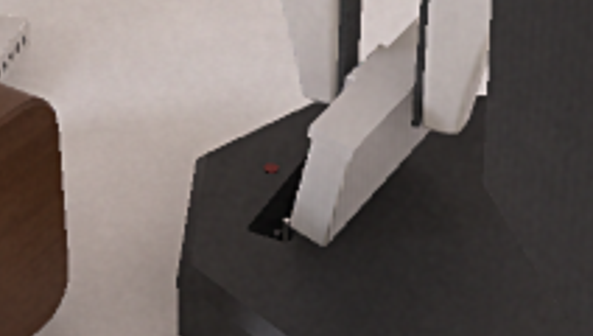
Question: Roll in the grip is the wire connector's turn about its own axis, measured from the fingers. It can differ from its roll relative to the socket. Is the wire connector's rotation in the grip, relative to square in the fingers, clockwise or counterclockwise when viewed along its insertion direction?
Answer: Clockwise
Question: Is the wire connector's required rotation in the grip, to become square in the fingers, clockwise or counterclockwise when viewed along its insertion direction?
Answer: Counterclockwise
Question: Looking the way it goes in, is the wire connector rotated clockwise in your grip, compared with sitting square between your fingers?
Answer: Yes
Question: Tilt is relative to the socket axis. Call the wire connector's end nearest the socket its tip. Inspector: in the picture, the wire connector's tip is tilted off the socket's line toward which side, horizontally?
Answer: Left
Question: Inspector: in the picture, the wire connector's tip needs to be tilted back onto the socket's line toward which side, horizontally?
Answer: Right
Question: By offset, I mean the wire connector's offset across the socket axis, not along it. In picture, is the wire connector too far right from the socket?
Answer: Yes
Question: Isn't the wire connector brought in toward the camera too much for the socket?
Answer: Yes
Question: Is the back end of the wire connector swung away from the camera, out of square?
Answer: No
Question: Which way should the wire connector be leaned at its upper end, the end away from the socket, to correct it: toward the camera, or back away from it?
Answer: Back away from it
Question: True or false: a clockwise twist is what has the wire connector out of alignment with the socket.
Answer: True
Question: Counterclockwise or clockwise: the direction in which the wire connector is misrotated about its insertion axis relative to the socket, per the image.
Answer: clockwise
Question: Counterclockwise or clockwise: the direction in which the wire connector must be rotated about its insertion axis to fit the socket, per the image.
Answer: counterclockwise
